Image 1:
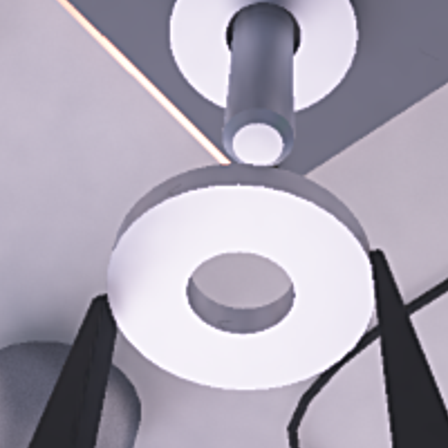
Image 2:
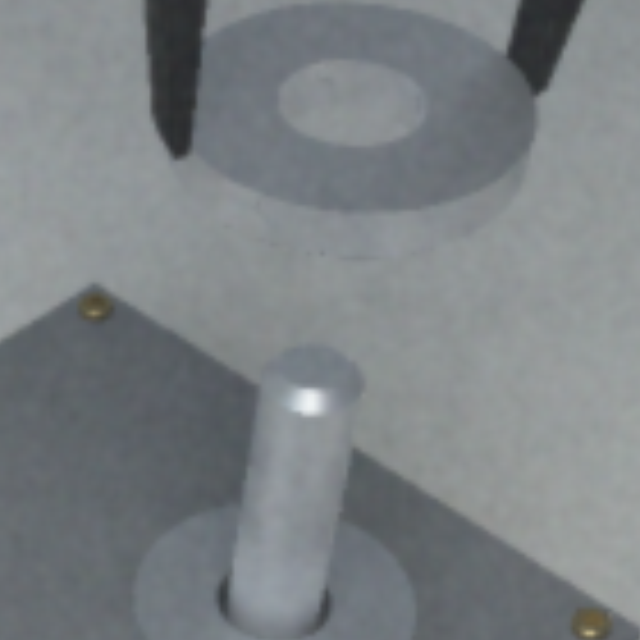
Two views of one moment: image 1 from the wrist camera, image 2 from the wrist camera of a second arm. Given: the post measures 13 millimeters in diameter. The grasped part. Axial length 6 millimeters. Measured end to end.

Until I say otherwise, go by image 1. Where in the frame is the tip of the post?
[257, 144]

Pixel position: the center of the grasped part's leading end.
[242, 268]

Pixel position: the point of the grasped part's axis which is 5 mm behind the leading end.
[240, 290]

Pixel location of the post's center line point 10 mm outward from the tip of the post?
[256, 177]

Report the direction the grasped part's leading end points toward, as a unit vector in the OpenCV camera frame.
[0.03, -0.50, 0.87]

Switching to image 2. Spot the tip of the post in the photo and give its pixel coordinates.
[315, 367]

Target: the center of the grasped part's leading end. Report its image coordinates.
[344, 148]

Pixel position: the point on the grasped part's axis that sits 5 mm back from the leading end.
[351, 107]

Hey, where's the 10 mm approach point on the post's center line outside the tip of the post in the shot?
[326, 300]

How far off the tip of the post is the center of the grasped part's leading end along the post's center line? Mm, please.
31.7 mm

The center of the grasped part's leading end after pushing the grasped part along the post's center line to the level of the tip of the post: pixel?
[305, 375]

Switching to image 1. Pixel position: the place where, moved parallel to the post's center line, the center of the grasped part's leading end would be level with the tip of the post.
[250, 151]

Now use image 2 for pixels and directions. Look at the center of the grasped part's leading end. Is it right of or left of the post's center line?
left

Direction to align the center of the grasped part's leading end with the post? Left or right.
right

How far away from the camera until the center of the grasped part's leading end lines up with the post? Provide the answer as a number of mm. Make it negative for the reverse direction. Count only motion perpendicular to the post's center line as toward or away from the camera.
1.8

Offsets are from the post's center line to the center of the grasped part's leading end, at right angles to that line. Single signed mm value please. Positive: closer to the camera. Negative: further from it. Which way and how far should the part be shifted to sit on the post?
-1.8
